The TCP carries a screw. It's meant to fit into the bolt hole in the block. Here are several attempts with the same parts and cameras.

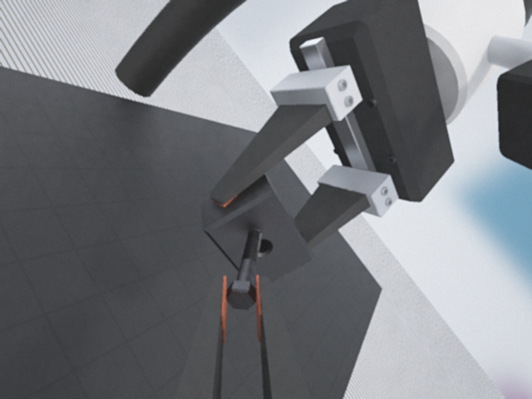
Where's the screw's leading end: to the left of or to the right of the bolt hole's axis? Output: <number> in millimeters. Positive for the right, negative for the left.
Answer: -1.1
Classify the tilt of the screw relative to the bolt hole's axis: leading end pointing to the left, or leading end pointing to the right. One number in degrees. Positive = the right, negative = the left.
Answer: 18

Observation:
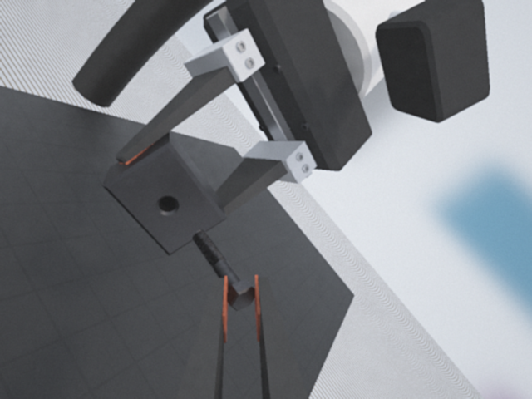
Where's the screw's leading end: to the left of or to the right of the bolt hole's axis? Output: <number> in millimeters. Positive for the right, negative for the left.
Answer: 11.5
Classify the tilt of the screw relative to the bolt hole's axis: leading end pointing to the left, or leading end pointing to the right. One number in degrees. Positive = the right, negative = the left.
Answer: -19
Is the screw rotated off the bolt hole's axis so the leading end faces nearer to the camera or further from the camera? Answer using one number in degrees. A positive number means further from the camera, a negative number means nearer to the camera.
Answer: -11

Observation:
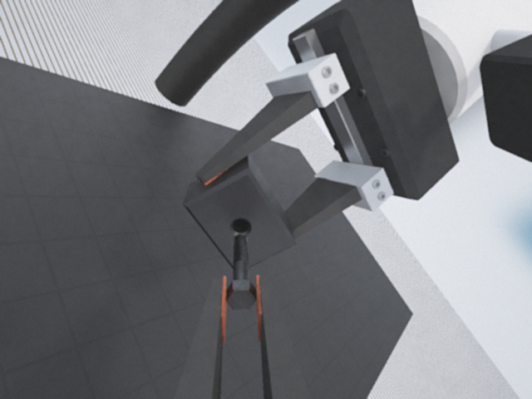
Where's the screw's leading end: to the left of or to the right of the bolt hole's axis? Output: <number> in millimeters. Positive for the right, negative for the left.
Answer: 0.0
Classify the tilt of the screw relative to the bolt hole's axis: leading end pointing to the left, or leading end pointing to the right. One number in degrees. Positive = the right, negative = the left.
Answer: 0
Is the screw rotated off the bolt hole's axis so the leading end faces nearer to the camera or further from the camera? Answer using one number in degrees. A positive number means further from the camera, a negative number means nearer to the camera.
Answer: 0

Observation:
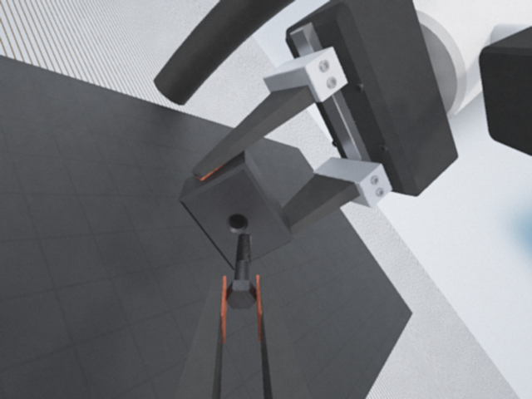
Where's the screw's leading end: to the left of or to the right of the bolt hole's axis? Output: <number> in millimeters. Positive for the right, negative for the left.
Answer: 3.2
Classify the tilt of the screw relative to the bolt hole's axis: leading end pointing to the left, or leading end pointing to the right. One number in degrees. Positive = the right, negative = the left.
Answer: 3
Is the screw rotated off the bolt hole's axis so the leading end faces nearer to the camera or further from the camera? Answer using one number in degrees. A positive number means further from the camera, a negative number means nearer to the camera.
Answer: -1

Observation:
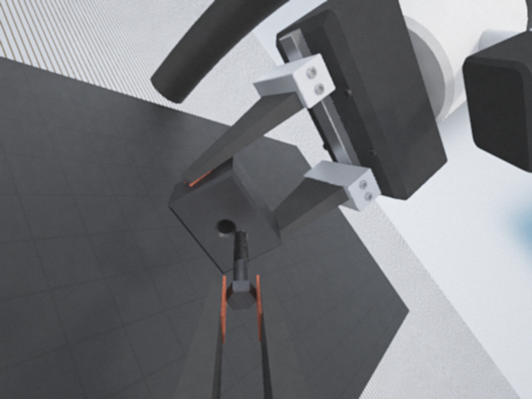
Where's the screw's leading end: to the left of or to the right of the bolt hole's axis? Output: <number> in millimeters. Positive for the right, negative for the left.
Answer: 6.7
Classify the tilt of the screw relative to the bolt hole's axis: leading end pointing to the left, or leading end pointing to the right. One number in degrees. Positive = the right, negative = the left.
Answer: 0
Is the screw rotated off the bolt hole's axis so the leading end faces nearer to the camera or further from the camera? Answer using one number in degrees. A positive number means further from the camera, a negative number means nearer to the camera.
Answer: -3
